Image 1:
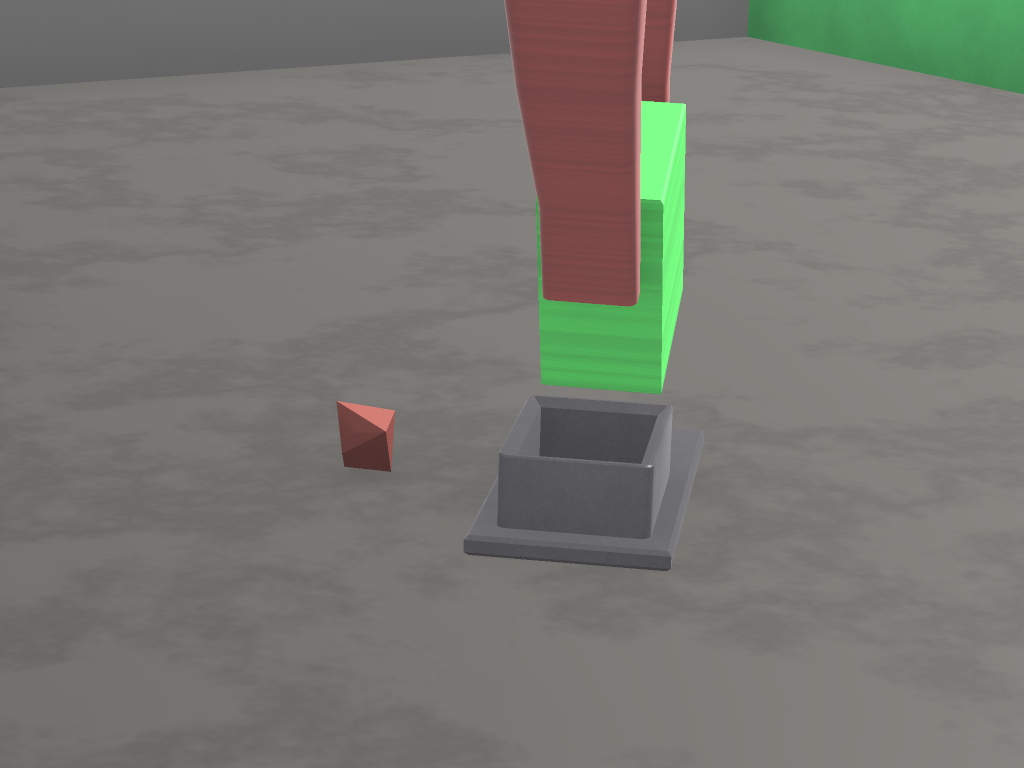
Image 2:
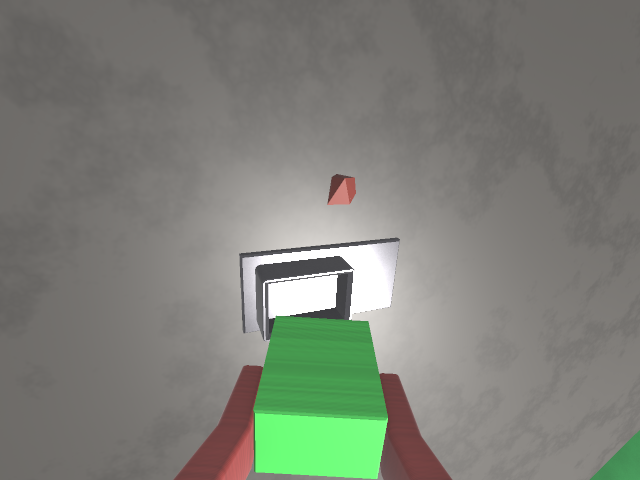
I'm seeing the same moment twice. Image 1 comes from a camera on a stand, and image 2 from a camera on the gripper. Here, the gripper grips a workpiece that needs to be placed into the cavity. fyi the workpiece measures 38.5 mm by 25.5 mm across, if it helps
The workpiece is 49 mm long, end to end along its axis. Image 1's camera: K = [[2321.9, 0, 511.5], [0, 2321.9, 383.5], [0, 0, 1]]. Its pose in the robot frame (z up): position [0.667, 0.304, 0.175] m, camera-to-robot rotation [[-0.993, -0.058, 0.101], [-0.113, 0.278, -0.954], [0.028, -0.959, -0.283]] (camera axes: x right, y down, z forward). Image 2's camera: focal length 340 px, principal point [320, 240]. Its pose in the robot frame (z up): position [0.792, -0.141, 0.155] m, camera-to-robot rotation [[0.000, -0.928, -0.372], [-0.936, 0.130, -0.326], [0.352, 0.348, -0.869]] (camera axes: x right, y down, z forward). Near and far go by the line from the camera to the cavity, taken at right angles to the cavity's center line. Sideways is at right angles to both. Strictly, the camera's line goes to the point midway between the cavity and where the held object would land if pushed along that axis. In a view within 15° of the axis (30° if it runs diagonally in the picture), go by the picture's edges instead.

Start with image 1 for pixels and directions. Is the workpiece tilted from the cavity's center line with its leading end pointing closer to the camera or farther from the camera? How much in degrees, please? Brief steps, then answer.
If it were straight, the workpiece would be seen about 75° from end-on
It's seen about 54° from end-on
Its rear end leans 75 - 54 = 21° closer to the camera, so its leading end points farther from the camera
Answer: farther, 21°

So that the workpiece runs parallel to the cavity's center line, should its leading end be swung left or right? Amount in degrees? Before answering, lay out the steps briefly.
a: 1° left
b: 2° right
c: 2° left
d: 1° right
Leading end at [613, 337]
10 mm back along its center line: [613, 299]
If it were straight, that would be at [615, 292]
The difference has a component of 1.8 px left
At about 4.65 px/mm, that's 1.8 / 4.65 = 0.4 mm
Its rear end leans asin(0.4 / 10) = 2° that way, so its leading end points right
Answer: c

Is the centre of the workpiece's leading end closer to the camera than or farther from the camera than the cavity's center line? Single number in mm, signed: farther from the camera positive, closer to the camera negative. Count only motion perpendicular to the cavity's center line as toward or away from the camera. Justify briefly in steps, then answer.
Image 1: leading end at [613, 337], cavity at [588, 428]
Image 2: leading end at [320, 342], cavity at [310, 305]
Let g be the gap along the axis, d the offset away from image 1's camera, and s the offset to the right in image 1
s ≈ 4.7 mm
In image 1 it looks 20.0 mm out along the axis: 0.95 g + 0.3 d = 20.0
In image 2 it looks -5.0 mm across the axis (right is positive): 0.92 d - 0.39 s = -5.0
Solving: g = 22.1 mm, d = -3.4 mm
Answer: -3.4

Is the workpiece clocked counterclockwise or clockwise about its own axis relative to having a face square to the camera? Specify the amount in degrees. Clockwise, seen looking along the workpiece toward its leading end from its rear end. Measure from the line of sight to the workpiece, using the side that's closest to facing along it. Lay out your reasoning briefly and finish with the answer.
Across its leading end, its midline runs from [558, 333] to [669, 341]
Square to the camera, that would run from [557, 337] to [670, 337]
So it's rolled about 8° clockwise
Answer: clockwise, 8°

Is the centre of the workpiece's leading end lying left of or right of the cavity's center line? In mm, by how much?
right, 4.7 mm

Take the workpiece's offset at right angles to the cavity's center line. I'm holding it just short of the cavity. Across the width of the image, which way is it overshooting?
To the right.
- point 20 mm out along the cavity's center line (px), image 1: [591, 341]
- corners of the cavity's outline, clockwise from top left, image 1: [541, 398], [658, 407], [639, 460], [514, 451]
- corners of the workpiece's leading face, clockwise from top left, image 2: [277, 316], [366, 321], [360, 367], [276, 363]
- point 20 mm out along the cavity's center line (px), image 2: [325, 329]
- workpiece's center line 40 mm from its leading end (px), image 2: [318, 422]
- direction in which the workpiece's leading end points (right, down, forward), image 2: [0.01, -0.36, 0.93]
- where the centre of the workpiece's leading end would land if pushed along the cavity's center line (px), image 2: [304, 315]
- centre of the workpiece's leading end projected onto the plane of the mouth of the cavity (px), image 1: [609, 434]

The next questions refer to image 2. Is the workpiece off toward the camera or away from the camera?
away from the camera
